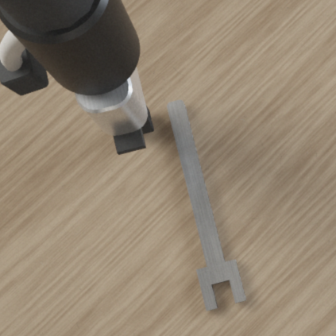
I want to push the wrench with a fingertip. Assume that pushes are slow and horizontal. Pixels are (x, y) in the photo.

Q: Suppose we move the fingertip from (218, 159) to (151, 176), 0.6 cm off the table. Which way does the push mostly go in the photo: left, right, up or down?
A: left

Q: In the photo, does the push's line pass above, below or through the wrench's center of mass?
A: Above it

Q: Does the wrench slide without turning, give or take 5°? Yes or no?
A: No
